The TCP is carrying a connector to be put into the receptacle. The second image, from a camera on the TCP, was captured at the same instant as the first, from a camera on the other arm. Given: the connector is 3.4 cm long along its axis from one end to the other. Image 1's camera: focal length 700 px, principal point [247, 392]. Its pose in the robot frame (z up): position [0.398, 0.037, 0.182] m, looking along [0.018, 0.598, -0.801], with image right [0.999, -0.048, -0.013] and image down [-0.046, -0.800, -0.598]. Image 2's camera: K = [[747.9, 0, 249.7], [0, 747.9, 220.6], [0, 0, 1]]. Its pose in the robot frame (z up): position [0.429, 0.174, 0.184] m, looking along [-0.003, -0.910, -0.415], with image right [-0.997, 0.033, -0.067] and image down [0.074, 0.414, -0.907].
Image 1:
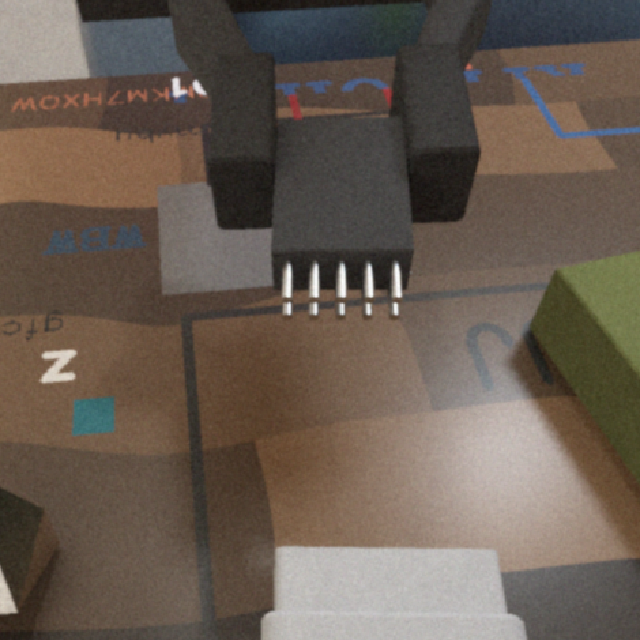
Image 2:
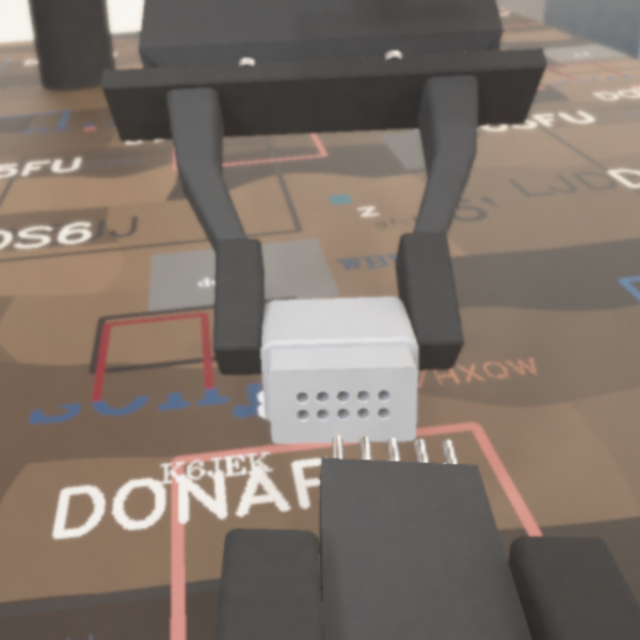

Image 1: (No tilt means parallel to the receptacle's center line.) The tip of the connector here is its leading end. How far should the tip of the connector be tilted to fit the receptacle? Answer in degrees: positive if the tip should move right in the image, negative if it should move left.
+2°
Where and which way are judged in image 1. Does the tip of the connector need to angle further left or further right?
Further right
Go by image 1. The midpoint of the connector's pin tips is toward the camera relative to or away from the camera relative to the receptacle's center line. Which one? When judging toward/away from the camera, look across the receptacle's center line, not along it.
toward
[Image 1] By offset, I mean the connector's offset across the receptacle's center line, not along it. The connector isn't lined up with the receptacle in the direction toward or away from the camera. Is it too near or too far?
Too near
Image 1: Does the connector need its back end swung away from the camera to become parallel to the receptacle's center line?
no
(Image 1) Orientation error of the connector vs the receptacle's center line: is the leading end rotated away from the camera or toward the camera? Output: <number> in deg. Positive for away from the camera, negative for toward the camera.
-2
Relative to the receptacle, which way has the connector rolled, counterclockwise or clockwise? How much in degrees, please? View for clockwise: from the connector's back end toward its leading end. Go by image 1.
3° clockwise
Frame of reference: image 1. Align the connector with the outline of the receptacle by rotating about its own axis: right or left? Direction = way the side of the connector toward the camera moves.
right
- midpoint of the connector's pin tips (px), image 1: [341, 308]
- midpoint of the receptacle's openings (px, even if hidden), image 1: [377, 567]
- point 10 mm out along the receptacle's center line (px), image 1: [372, 491]
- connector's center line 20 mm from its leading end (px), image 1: [339, 201]
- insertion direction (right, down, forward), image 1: [-0.02, 0.86, -0.51]
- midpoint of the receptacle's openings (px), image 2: [343, 406]
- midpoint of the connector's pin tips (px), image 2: [391, 453]
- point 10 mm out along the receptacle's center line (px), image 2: [347, 440]
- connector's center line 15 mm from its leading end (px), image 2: [404, 539]
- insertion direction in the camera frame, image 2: [0.04, -0.32, 0.94]
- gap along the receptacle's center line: 0.0303 m
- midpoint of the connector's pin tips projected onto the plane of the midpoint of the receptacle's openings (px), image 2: [366, 341]
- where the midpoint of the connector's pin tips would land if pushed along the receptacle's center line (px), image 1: [354, 532]
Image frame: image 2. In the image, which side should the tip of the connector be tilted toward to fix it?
Left
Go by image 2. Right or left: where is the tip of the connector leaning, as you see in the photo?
right
